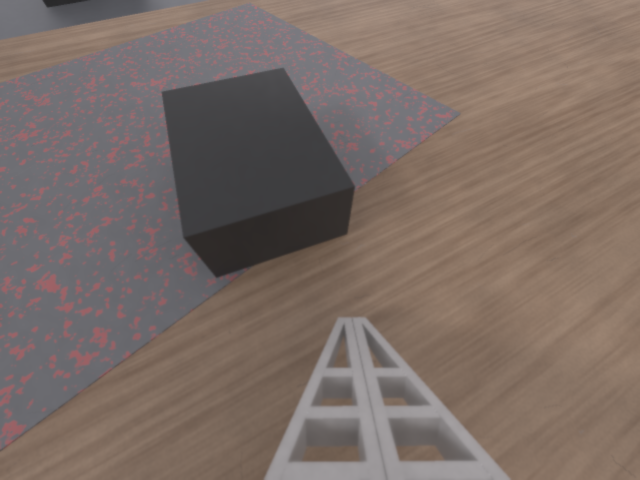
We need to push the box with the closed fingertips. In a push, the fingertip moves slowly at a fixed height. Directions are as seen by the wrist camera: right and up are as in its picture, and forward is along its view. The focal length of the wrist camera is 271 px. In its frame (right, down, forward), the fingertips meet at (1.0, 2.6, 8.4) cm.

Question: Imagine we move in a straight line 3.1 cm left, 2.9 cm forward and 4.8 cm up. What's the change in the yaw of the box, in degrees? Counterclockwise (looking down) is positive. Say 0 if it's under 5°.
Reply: 0
